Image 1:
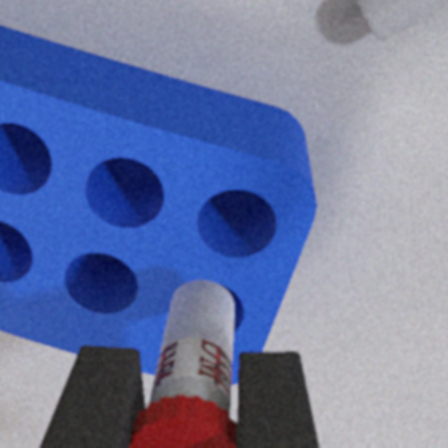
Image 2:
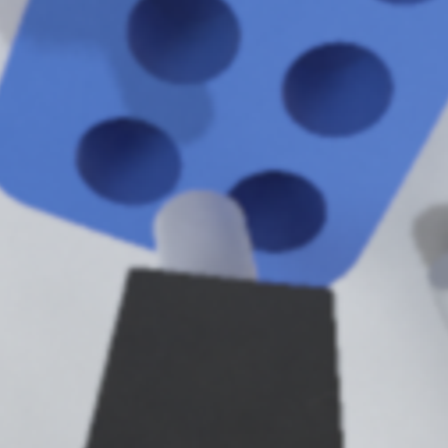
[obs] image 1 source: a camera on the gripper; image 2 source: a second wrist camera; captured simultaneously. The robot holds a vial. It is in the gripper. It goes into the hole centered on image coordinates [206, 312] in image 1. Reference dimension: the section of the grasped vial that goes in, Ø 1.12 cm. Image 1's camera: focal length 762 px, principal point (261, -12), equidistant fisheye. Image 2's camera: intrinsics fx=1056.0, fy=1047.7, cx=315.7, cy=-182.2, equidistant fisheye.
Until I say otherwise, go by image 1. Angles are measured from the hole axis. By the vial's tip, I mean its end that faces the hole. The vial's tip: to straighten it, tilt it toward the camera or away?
Toward, by 9°.
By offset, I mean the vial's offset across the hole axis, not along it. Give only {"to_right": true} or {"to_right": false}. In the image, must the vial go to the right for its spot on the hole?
{"to_right": true}
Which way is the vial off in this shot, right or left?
It's off to the left.
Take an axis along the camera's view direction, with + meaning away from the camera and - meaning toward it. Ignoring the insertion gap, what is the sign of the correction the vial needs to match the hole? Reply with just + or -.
+
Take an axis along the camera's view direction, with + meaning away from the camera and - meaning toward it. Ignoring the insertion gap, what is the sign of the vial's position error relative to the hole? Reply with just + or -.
-
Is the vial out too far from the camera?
No
